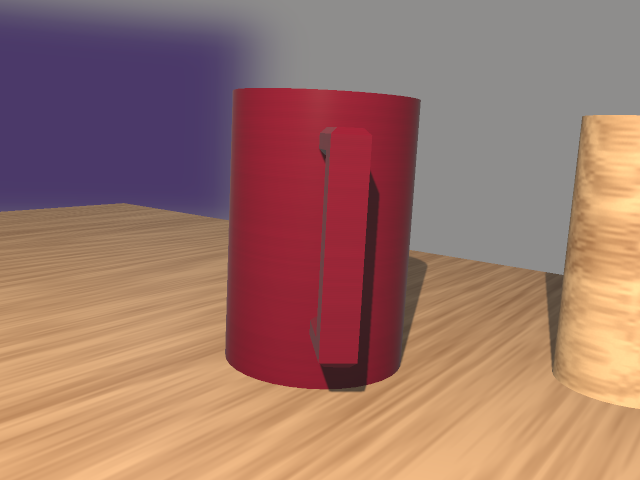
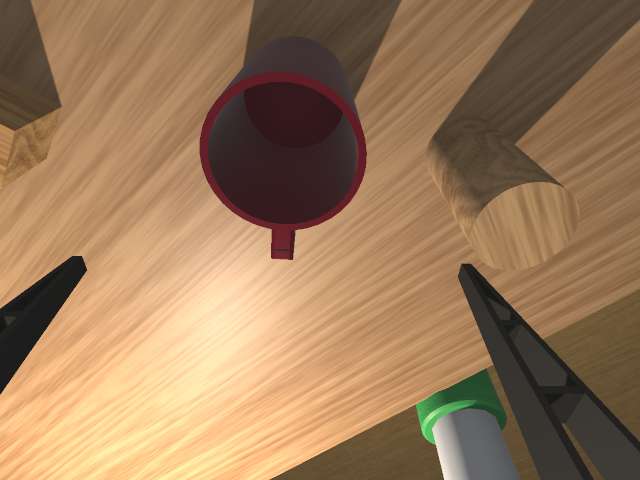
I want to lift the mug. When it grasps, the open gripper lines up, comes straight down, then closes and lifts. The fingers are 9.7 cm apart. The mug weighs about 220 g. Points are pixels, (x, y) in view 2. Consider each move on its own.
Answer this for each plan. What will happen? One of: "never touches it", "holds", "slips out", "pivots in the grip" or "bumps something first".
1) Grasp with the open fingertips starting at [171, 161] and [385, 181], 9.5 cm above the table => holds
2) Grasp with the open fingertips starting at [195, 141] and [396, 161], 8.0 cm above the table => holds
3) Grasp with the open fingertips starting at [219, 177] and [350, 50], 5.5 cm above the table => holds
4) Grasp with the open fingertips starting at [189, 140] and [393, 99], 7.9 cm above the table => holds
